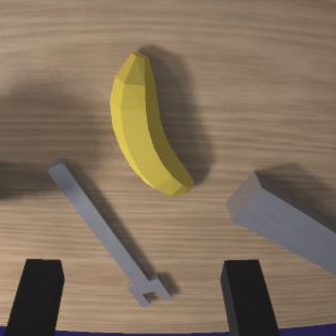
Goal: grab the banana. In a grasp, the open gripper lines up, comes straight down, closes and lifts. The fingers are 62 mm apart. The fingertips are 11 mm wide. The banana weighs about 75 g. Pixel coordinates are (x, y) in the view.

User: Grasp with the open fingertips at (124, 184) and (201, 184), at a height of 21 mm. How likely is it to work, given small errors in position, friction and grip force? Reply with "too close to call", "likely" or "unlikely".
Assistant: unlikely
